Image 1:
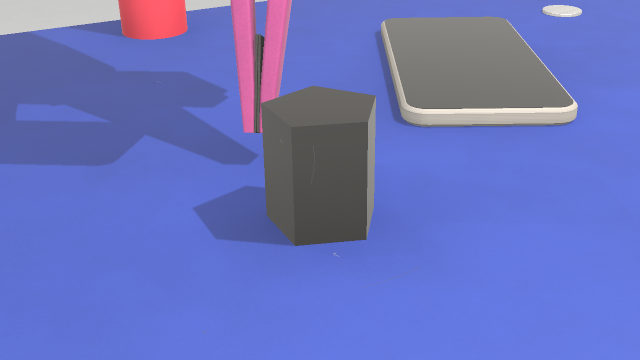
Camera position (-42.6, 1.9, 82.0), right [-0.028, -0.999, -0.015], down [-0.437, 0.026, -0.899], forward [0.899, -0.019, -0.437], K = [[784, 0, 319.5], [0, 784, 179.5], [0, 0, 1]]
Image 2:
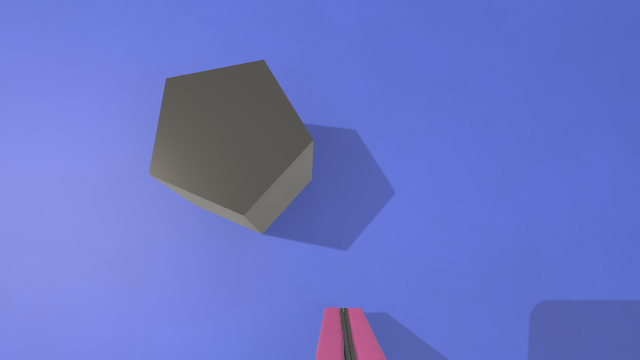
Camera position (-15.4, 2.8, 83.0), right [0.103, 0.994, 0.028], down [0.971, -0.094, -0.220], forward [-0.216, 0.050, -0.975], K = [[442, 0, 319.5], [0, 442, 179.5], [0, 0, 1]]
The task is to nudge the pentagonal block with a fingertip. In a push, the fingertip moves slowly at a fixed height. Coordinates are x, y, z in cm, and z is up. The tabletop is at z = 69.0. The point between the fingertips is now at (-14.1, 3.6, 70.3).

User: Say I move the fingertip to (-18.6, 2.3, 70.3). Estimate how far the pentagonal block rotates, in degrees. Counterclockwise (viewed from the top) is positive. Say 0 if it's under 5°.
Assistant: 22
